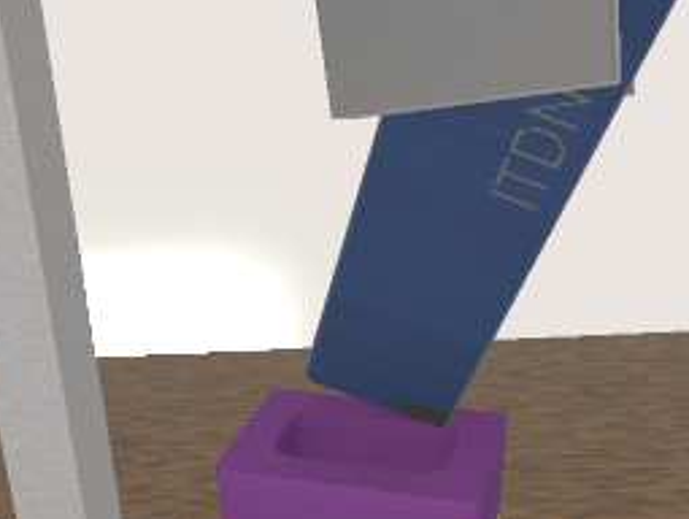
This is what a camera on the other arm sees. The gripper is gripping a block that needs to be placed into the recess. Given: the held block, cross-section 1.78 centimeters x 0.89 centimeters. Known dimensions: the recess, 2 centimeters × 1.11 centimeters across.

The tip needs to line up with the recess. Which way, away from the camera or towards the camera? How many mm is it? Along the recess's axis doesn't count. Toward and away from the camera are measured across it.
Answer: Towards, 7 mm
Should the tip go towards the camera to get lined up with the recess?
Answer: Yes
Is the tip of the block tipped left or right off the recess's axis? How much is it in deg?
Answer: Left, 14 deg
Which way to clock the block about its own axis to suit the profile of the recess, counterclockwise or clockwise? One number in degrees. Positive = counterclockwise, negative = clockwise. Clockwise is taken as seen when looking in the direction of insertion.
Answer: -3
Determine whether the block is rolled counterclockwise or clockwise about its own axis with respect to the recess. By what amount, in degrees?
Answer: Counterclockwise, 3 deg
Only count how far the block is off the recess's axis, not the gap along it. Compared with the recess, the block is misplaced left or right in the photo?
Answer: Right
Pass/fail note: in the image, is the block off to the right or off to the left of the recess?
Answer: Off to the right
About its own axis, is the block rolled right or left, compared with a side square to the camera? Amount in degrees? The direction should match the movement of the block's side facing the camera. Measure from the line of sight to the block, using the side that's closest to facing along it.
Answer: Right, 3 deg
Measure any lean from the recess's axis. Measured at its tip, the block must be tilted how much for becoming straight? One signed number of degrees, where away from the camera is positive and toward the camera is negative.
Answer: -27°
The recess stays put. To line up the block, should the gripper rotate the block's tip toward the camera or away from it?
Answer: Rotate the tip 27° toward the camera.
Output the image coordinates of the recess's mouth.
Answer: x=366, y=440
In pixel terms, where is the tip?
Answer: x=383, y=377
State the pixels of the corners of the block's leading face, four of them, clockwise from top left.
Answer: x=324, y=328, x=457, y=377, x=443, y=428, x=305, y=378
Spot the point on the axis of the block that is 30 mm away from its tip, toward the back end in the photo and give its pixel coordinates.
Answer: x=463, y=183
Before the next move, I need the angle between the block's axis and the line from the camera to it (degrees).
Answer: 40 deg
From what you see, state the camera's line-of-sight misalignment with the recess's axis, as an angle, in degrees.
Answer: 61 deg
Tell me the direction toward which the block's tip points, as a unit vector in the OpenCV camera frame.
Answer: [-0.23, 0.48, 0.85]
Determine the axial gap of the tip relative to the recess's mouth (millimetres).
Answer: 4 mm
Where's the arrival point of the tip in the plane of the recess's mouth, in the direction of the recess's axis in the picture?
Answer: x=383, y=409
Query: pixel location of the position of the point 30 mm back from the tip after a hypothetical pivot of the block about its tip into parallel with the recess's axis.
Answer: x=383, y=106
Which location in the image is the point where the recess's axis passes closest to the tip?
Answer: x=366, y=407
